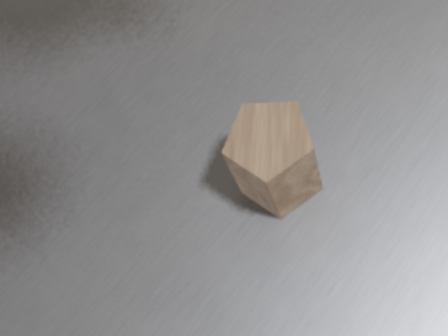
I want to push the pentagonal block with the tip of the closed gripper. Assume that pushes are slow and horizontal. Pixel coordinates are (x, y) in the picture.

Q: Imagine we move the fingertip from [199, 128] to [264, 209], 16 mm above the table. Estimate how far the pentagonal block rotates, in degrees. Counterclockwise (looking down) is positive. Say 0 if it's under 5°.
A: 48
